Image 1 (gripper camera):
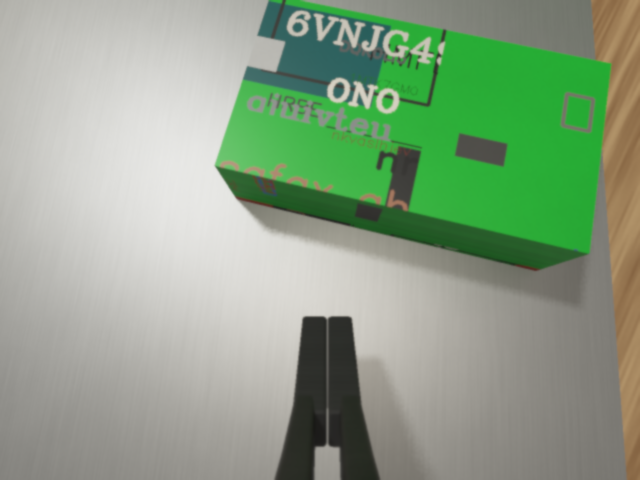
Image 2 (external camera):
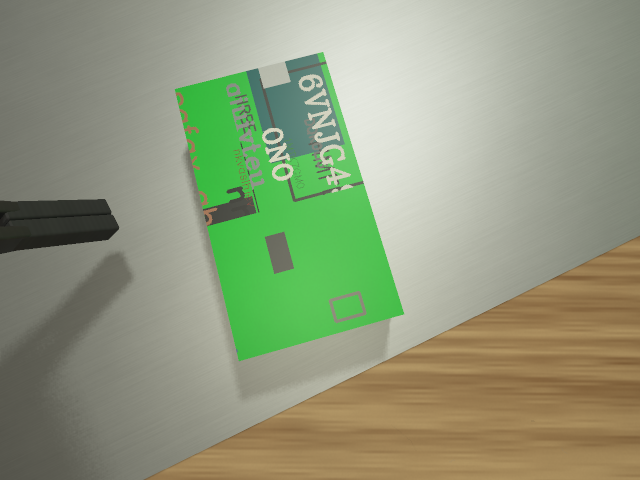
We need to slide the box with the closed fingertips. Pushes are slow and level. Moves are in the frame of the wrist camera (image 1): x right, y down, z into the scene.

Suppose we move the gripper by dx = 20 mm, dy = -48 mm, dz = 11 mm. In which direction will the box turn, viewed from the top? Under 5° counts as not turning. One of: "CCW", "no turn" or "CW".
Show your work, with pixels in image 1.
The push goes from (327, 330) to (392, 162).
In image 1, it goes mostly up.
The center of mass is at (407, 137). Projected to the push's height, it's at (413, 121).
The push's line passes through the center of mass.
Pushing up, through the center of mass, slides it with almost no turn.
Answer: no turn
